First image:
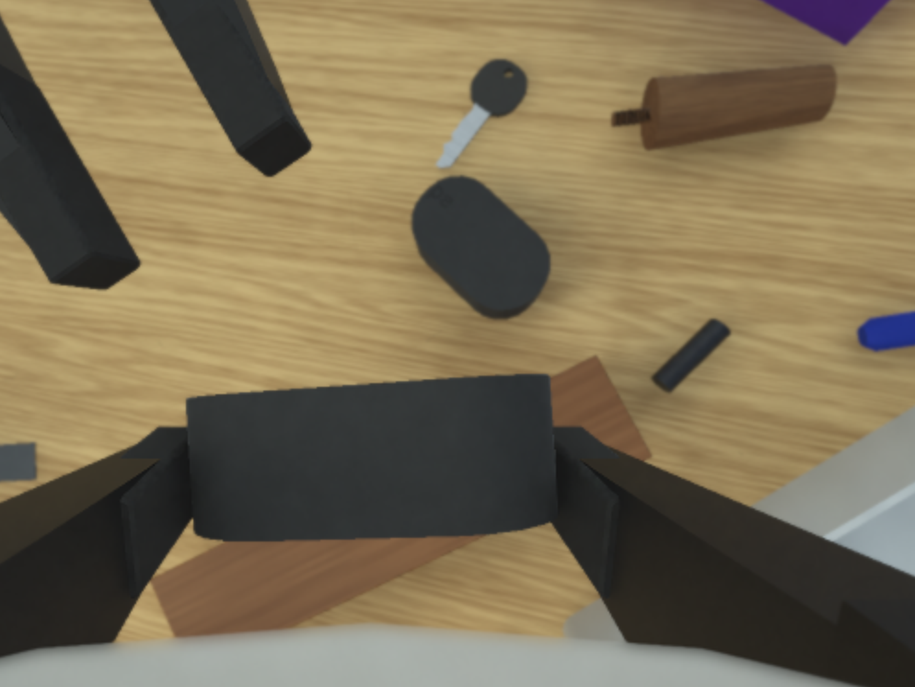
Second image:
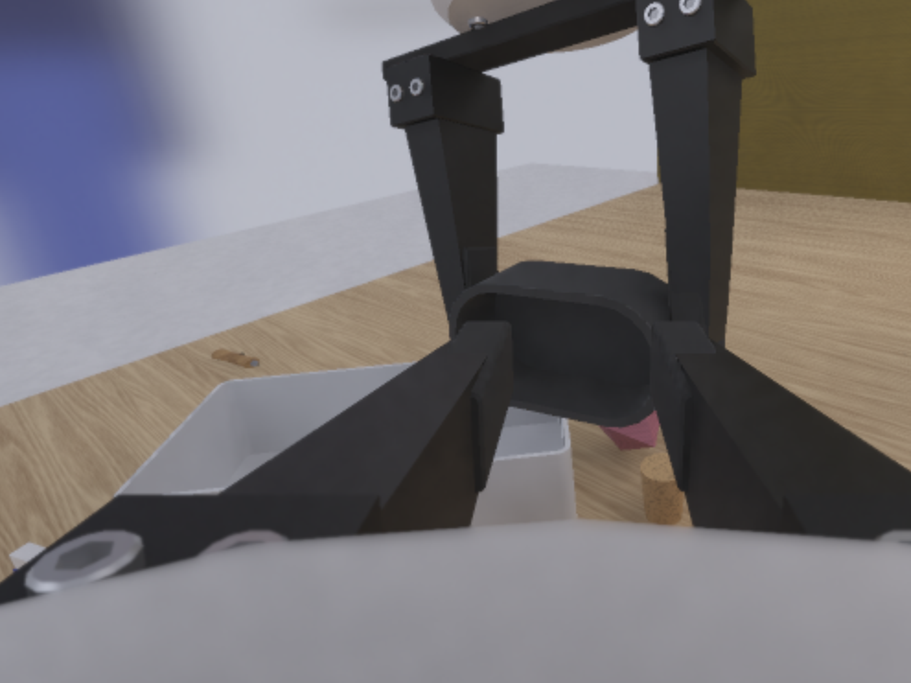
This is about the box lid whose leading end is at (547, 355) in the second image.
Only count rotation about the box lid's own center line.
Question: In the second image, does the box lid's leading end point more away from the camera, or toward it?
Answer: toward
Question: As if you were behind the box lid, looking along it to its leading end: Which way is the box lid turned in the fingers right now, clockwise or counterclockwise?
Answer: counterclockwise
